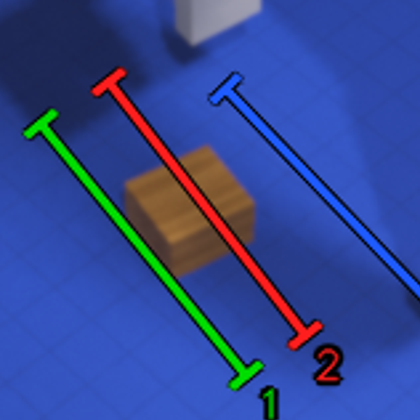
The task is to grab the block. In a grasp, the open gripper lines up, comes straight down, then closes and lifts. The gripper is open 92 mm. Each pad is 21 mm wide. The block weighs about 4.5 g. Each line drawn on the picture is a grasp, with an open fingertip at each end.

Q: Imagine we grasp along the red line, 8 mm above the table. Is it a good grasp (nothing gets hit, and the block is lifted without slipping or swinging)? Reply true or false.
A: true
